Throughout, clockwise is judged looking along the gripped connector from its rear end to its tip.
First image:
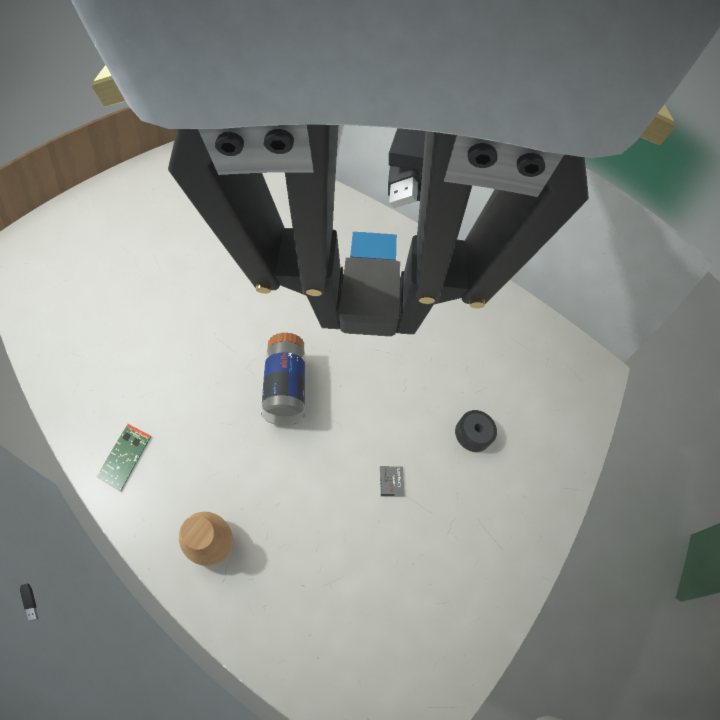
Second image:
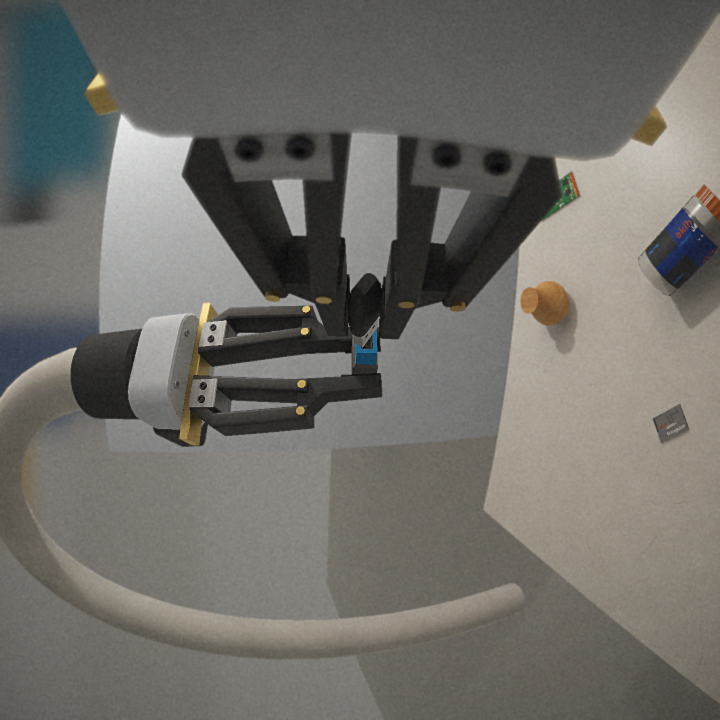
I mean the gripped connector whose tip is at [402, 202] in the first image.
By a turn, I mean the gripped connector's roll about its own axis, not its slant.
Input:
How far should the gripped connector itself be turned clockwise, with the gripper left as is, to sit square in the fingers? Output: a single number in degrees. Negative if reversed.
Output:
-32
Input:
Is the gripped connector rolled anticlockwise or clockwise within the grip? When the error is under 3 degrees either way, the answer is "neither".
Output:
Clockwise
